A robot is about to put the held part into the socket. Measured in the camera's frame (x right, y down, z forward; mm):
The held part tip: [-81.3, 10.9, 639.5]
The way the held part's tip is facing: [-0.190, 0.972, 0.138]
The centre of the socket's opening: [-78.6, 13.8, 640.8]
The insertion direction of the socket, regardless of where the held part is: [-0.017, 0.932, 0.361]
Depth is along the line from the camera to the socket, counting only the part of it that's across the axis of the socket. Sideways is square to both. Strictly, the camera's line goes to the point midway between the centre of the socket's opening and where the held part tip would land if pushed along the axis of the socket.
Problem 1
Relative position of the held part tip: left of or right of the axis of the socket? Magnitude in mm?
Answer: left, 3 mm

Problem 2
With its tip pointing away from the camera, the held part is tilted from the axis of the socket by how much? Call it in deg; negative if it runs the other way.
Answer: -12

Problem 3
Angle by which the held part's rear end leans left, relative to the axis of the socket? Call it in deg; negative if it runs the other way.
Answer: -12
